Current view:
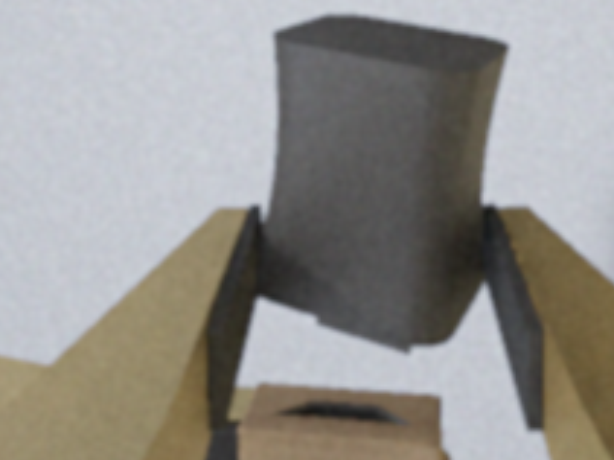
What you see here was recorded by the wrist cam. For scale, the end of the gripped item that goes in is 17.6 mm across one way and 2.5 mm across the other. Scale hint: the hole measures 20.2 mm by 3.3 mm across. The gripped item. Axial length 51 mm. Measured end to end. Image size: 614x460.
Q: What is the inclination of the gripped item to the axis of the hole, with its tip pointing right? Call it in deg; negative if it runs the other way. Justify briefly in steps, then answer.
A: Tip at (364, 337)
50 mm back along its center line: (393, 47)
If it were straight, that would be at (359, 46)
The difference has a component of 34.8 px right
At about 6.06 px/mm, that's 34.8 / 6.06 = 5.7 mm
Its rear end leans asin(5.7 / 50) = 7° that way, so its tip points left
=> -7
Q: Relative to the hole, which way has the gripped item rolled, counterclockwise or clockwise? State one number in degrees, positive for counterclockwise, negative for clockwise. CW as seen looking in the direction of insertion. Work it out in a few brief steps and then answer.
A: Across its tip, its midline runs from (321, 323) to (409, 351)
Matched to the hole, that would run from (317, 329) to (411, 345)
So it's rolled about 15° clockwise
=> -15
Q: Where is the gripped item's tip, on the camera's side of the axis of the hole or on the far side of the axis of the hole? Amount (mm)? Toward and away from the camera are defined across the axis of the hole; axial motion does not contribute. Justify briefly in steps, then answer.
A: Tip at (364, 337), hole at (343, 411)
Gap along the axis ≈ 12.9 mm
Pushed straight in, it lands at (365, 409)
Its miss has a component of 1.2 px away from the camera
Scale that way ≈ 3.83 px/mm
Offset = 1.2 / 3.83 = 0.3 mm
=> Far side, 0.3 mm
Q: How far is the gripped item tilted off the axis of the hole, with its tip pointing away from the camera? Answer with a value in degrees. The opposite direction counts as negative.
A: -1
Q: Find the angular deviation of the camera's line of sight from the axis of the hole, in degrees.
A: 55°
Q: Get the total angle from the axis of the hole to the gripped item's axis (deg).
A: 7°
